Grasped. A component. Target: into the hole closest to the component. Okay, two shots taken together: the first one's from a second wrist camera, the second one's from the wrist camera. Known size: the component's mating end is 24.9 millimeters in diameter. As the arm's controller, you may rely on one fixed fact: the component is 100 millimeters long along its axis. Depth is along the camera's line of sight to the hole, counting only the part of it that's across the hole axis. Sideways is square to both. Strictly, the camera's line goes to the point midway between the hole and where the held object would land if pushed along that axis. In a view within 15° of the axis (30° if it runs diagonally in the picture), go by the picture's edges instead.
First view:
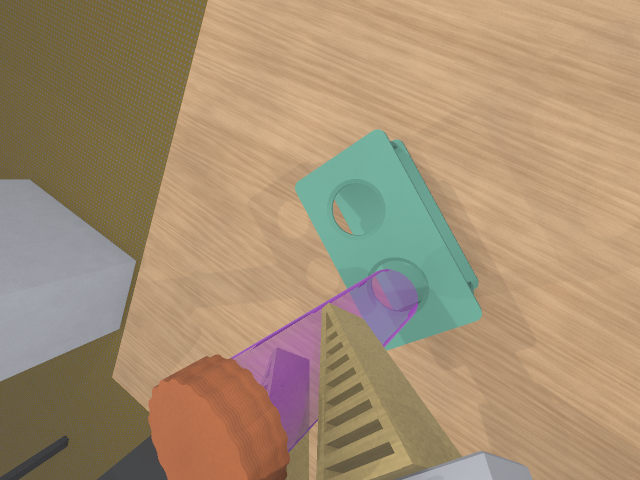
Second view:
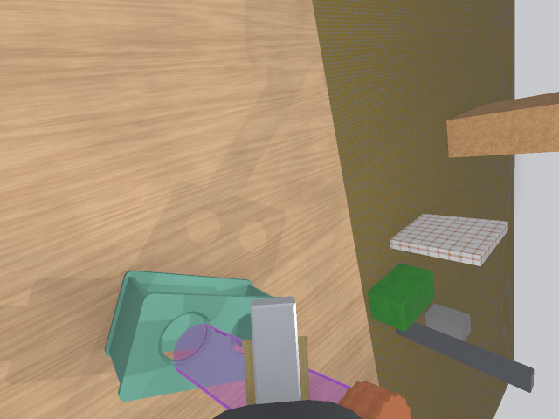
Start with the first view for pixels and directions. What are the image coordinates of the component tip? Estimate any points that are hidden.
[390, 296]
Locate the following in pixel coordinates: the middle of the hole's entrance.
[396, 287]
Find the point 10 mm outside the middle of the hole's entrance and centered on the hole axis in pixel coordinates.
[392, 294]
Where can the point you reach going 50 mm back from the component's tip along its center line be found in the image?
[331, 344]
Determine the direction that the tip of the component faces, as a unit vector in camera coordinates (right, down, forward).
[0.56, -0.17, 0.81]
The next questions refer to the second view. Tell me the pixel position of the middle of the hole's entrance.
[186, 338]
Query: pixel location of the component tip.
[196, 349]
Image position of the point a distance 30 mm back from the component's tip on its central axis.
[230, 369]
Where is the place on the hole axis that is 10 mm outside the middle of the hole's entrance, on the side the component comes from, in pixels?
[193, 346]
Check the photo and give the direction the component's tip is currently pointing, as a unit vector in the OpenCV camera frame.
[-0.71, 0.05, 0.70]
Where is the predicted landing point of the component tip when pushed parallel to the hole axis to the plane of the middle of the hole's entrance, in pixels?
[186, 338]
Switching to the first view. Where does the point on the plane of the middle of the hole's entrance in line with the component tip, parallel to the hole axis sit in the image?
[396, 287]
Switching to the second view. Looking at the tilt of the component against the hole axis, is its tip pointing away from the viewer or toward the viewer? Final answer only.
Away
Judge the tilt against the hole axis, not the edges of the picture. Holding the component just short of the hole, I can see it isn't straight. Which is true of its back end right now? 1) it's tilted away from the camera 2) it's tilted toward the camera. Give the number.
2
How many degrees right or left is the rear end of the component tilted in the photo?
10° right.
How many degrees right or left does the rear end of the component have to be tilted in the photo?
10° left.
